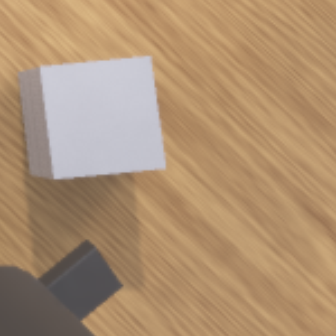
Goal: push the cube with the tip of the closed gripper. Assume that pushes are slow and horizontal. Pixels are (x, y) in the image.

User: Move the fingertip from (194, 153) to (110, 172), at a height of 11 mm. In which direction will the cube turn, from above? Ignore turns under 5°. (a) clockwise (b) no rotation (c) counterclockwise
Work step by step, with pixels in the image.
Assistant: In the image, it goes mostly left.
The center of mass is at (88, 117). Projected to the push's height, it's at (82, 118).
The push's line passes below the center of mass.
Pushing left, below the center of mass, turns it clockwise.
Answer: a
